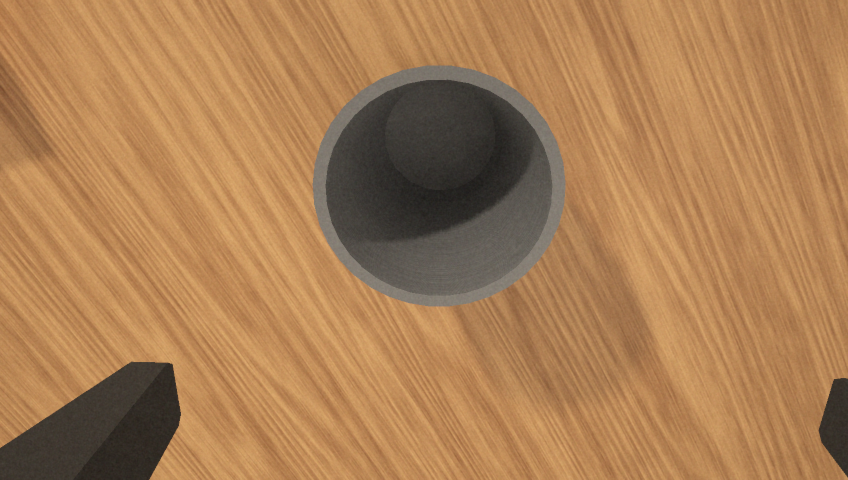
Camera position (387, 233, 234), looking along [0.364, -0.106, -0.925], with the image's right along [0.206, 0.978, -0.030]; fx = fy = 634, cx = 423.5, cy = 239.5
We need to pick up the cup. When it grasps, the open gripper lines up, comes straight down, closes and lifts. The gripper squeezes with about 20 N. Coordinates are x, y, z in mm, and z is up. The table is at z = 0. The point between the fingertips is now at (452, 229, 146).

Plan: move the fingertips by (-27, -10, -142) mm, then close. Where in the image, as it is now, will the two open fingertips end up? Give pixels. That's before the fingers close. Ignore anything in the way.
(278, 97) and (577, 101)

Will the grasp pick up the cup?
Yes.

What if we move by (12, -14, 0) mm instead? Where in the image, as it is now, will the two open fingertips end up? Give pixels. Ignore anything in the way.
(128, 458) and (741, 474)

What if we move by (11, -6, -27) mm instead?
(217, 363) and (724, 375)

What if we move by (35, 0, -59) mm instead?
(305, 366) and (701, 376)

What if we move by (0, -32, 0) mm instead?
(4, 418) and (628, 434)

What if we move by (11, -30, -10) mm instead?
(71, 431) and (631, 445)

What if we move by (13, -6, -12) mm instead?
(195, 413) and (757, 427)

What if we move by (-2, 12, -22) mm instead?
(272, 306) and (827, 318)
